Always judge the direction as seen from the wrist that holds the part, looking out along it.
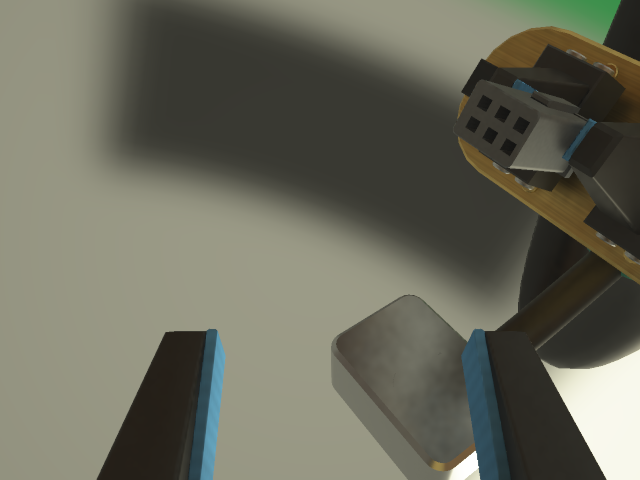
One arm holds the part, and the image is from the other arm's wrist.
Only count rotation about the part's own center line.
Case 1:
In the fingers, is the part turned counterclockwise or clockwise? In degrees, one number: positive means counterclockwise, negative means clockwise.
0

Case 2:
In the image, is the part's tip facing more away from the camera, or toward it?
toward
